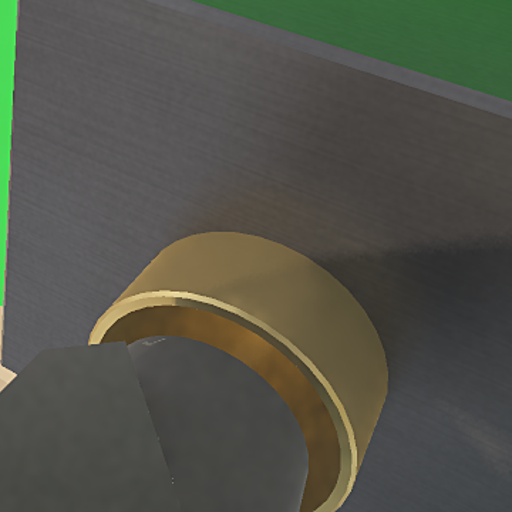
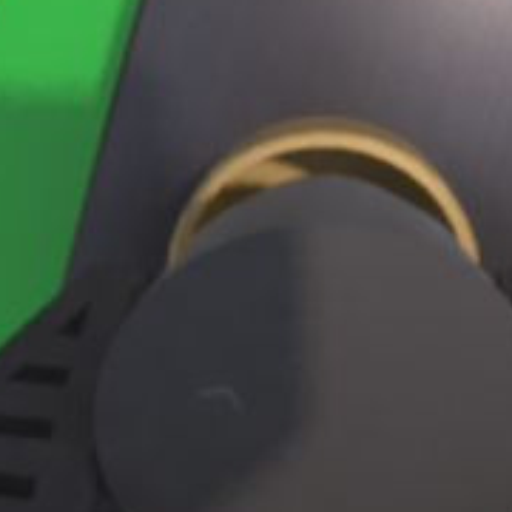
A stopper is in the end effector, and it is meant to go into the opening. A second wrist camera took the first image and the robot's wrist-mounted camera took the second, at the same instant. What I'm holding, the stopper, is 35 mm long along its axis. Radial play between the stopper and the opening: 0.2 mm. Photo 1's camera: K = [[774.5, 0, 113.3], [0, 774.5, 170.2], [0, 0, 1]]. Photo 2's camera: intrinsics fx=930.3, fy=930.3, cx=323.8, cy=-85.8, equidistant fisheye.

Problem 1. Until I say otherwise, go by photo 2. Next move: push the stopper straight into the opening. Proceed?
Yes. It's lined up and straight, so slide it straight in.
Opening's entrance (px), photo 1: [207, 417]
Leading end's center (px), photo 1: [201, 427]
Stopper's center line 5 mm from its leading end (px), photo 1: [181, 459]
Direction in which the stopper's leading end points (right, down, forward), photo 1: [0.51, -0.42, 0.75]
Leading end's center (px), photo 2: [323, 287]
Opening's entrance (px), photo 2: [323, 284]
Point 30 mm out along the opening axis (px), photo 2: [323, 401]
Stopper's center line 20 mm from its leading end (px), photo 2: [323, 359]
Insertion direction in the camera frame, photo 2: [0.00, 0.10, 1.00]
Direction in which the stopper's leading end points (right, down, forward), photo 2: [0.00, 0.10, 1.00]
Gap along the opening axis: 1.5 mm
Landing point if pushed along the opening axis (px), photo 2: [323, 283]
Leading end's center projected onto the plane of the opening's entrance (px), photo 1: [207, 417]

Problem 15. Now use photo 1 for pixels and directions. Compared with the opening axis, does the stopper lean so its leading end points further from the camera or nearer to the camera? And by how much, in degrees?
0°
